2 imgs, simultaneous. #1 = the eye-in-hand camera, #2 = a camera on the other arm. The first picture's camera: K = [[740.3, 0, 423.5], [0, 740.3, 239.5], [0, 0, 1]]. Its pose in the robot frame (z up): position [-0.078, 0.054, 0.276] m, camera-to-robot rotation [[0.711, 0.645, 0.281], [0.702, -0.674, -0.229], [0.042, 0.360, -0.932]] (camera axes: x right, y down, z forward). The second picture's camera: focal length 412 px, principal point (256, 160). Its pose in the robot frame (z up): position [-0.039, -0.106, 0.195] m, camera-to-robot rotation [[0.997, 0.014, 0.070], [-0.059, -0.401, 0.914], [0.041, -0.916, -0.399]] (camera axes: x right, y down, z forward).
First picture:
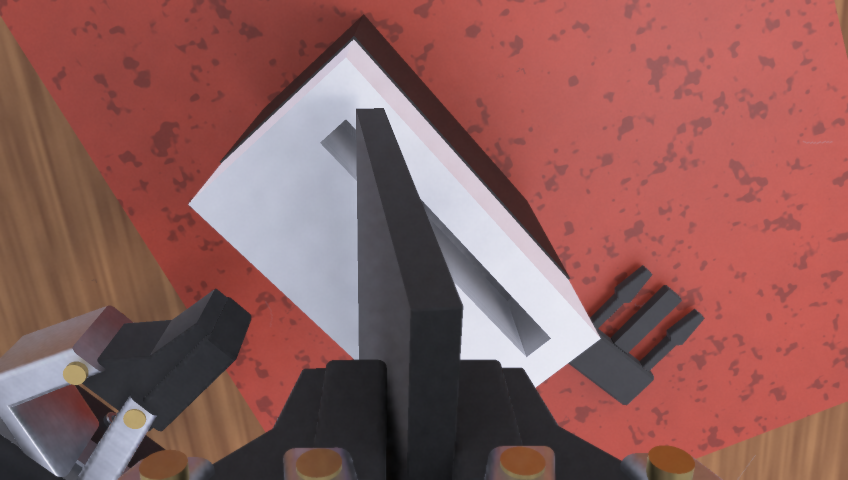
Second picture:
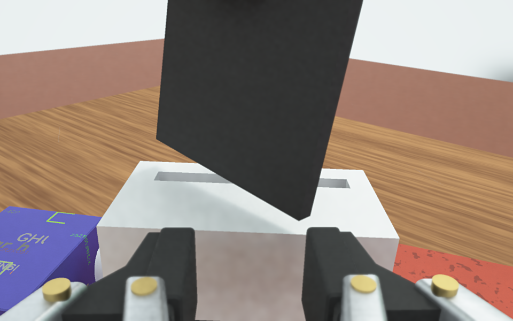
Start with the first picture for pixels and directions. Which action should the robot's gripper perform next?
Swing the held tile's tail end 6.3° left and 4.3° closer to the camera, pivoting on its leading end. Twist it 42.5° counterclockwise, as seen from its tail end. Move the held tile 14.9 mm right. Then push it straight in.
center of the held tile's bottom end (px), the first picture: (370, 265)
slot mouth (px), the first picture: (442, 246)
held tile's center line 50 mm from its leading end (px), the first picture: (402, 426)
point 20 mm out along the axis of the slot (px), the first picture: (449, 286)
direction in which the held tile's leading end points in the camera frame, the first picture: [-0.15, -0.42, 0.89]
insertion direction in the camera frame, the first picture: [-0.04, -0.36, 0.93]
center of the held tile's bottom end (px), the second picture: (222, 172)
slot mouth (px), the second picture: (252, 179)
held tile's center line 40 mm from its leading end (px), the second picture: (242, 40)
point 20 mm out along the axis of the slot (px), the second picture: (254, 124)
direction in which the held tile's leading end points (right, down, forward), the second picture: [-0.17, 0.92, 0.36]
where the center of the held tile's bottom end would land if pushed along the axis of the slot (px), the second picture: (222, 194)
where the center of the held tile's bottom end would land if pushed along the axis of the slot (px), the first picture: (371, 250)

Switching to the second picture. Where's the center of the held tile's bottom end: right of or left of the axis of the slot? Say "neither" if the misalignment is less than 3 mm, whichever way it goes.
left

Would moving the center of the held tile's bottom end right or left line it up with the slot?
right

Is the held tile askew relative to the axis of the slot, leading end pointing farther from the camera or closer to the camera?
closer

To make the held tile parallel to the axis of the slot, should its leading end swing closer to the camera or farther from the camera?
farther
